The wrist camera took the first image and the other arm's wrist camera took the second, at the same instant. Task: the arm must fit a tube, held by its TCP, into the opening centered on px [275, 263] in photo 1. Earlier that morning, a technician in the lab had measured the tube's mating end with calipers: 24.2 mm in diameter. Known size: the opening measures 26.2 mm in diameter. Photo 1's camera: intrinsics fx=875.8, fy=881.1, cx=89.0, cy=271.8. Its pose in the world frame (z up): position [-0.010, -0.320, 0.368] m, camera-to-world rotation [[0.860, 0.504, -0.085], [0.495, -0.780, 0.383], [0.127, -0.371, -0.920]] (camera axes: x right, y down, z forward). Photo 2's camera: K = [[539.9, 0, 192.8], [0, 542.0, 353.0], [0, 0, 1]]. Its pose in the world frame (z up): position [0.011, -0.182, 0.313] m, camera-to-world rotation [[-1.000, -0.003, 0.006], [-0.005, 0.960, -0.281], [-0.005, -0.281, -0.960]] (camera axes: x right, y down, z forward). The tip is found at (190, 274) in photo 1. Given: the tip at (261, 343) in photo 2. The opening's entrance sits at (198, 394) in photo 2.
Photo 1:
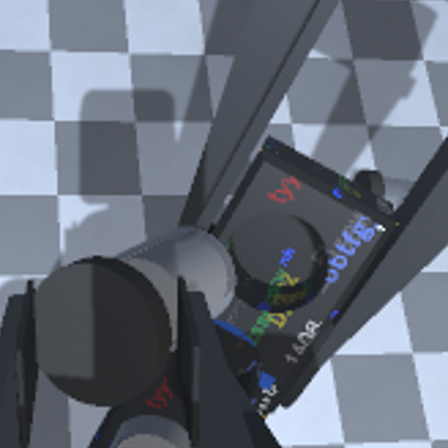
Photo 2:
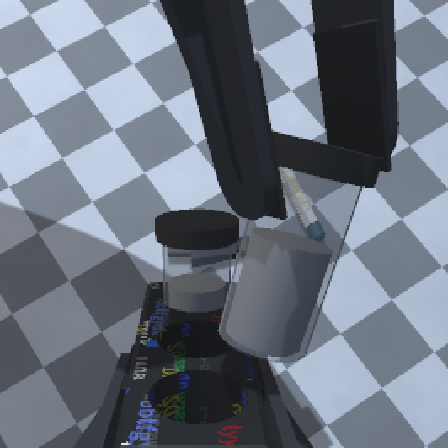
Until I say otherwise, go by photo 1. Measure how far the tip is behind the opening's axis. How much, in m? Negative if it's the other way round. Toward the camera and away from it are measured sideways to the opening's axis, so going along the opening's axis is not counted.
+0.0072
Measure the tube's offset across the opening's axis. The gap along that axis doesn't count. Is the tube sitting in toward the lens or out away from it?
out
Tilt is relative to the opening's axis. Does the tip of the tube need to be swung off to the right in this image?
No.
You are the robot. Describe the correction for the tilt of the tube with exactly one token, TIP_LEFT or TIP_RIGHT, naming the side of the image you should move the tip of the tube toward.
TIP_LEFT
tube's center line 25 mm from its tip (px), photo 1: (147, 300)
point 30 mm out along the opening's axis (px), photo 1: (265, 302)
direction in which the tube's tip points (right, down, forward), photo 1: [0.47, -0.23, 0.85]
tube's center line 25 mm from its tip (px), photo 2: (288, 254)
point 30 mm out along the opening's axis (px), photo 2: (198, 286)
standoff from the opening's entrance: 0.0097 m
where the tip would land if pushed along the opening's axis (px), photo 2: (259, 374)
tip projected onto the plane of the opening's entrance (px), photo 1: (196, 263)
